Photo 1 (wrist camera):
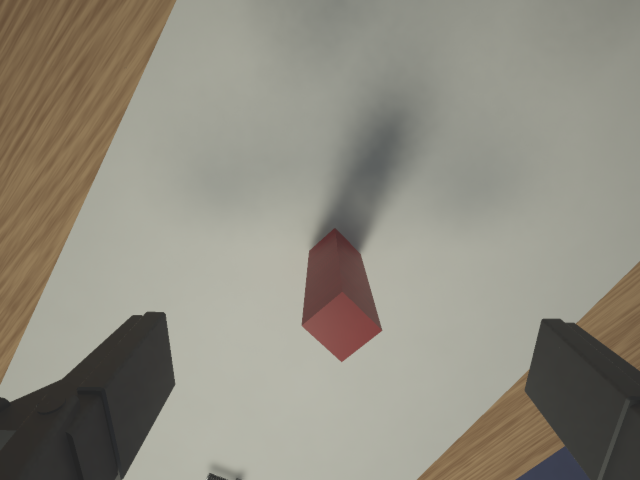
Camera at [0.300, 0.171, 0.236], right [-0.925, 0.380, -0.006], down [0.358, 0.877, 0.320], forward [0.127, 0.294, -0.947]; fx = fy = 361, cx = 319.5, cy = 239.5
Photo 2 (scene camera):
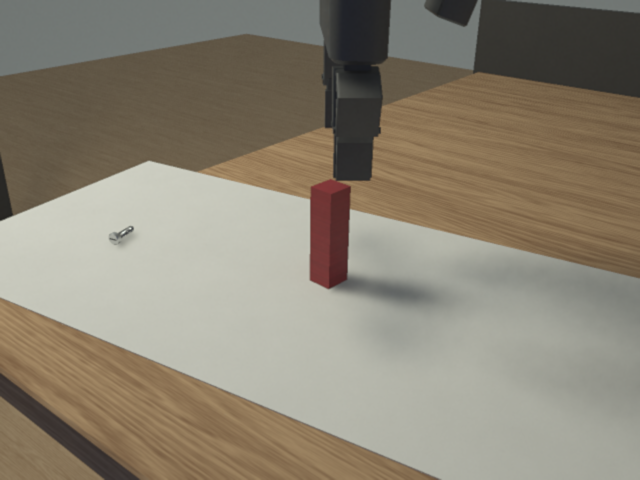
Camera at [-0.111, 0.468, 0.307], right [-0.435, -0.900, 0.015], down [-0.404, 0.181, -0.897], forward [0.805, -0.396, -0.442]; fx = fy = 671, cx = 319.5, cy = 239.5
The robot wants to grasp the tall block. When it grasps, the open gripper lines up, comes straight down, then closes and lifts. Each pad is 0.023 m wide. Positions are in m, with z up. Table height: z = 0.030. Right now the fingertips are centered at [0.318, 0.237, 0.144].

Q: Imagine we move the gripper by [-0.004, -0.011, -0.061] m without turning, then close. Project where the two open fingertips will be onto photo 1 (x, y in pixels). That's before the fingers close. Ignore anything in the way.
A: [219, 245] and [460, 249]

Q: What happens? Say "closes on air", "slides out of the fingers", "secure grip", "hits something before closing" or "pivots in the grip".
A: slides out of the fingers

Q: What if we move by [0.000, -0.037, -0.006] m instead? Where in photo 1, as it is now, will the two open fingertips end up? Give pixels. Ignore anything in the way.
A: [115, 235] and [493, 242]

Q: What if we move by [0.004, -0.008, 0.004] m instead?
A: [138, 340] and [519, 346]

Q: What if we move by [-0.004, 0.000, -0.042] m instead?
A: [219, 283] and [483, 288]

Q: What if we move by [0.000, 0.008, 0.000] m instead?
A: [184, 370] and [537, 376]

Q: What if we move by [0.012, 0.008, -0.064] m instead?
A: [209, 289] and [435, 293]

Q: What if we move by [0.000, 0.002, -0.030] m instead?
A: [204, 305] and [489, 310]

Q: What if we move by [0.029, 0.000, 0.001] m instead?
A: [90, 380] and [440, 386]
